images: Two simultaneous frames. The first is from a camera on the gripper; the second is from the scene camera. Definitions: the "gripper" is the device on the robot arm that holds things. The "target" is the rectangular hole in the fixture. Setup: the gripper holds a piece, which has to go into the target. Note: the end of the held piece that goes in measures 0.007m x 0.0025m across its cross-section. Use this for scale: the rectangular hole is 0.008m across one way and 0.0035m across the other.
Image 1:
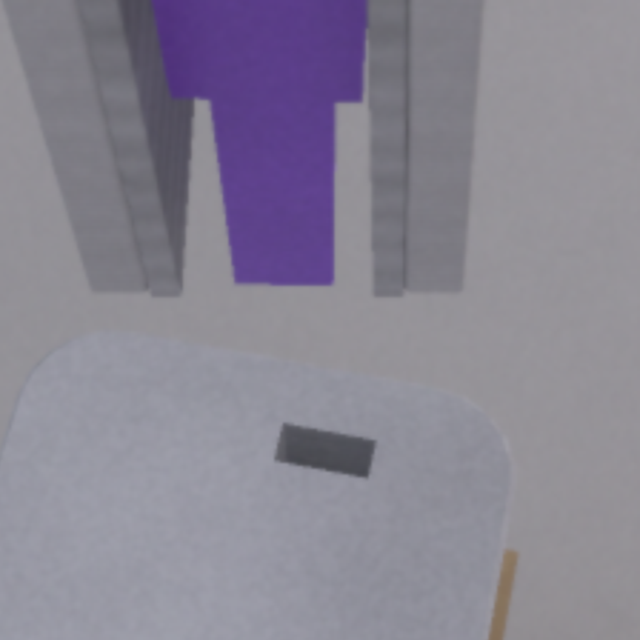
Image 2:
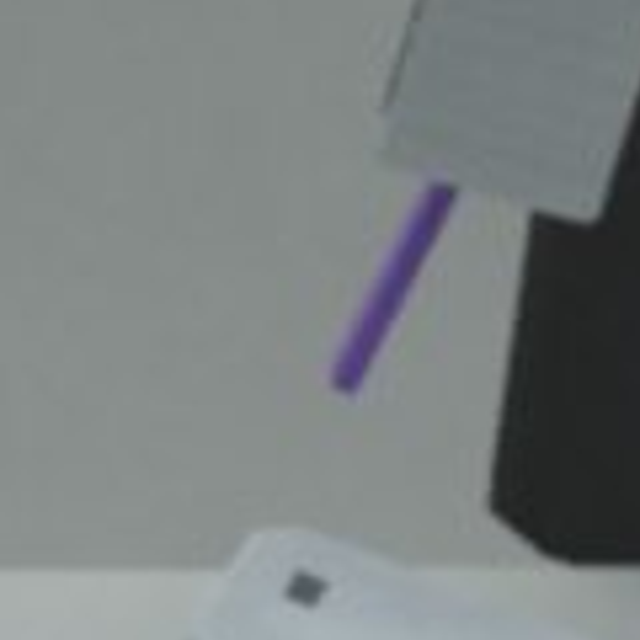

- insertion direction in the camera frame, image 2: [-0.32, 0.84, 0.44]
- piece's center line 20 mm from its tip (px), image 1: (276,140)
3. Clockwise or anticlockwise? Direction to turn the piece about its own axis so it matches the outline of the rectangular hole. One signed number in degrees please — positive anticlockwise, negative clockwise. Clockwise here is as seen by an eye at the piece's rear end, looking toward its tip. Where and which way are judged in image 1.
-11
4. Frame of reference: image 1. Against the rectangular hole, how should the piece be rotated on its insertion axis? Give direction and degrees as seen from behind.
Clockwise 11°
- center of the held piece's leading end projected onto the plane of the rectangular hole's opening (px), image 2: (265,586)
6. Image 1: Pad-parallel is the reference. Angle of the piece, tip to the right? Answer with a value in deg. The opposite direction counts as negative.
-2
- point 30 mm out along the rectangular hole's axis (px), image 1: (313,272)
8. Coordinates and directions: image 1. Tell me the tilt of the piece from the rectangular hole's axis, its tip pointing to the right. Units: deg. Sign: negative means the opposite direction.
-1
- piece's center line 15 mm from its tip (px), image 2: (411,246)
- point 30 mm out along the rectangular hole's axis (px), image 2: (405,321)
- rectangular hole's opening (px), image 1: (325,450)
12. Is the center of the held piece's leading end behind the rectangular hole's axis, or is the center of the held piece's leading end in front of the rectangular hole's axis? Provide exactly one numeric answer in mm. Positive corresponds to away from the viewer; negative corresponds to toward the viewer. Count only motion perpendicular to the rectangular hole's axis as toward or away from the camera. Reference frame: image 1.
4
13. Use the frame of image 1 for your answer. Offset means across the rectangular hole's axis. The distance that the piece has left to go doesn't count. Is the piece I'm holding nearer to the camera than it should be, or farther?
It's farther than it should be.
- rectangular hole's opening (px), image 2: (305,589)
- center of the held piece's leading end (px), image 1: (284,268)
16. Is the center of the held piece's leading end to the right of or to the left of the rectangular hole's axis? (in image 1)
left
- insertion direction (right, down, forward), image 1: [-0.01, 0.40, 0.92]
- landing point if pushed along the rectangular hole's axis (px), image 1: (297,405)
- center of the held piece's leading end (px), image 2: (342,379)
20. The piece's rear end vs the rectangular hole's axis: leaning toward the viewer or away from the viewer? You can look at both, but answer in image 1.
toward
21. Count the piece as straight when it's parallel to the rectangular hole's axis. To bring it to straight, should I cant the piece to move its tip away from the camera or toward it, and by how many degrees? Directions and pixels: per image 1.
Tip toward the camera, 7°
